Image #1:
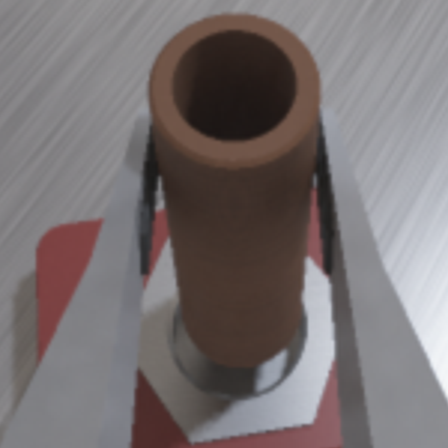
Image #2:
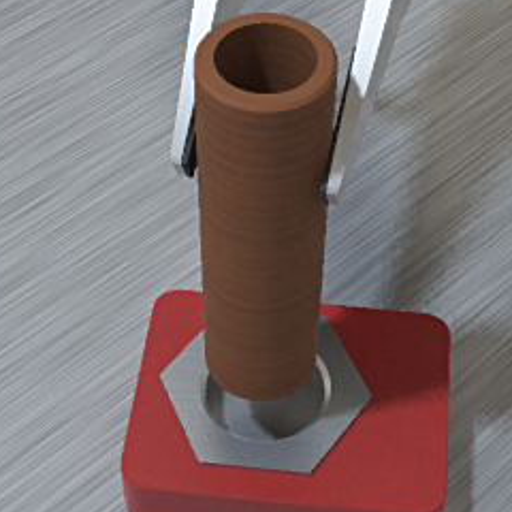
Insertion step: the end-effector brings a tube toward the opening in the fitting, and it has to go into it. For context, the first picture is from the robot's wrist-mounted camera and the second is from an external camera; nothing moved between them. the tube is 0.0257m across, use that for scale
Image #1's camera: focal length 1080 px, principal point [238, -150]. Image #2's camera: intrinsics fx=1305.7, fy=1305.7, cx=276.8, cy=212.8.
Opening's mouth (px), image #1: [236, 323]
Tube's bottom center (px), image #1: [241, 303]
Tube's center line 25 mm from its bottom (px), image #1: [240, 257]
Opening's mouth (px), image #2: [265, 385]
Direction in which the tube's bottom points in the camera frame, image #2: [-0.02, 0.65, 0.76]
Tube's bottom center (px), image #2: [260, 353]
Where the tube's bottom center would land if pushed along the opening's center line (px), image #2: [260, 384]
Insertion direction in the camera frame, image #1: [0.01, 0.67, 0.75]
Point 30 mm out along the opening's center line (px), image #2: [266, 310]
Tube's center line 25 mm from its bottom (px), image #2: [262, 287]
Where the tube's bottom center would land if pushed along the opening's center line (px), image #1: [242, 323]
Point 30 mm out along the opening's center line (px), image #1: [234, 272]
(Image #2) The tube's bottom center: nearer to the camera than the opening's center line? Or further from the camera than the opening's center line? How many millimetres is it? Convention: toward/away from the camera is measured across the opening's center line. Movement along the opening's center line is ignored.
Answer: 0.3 mm further
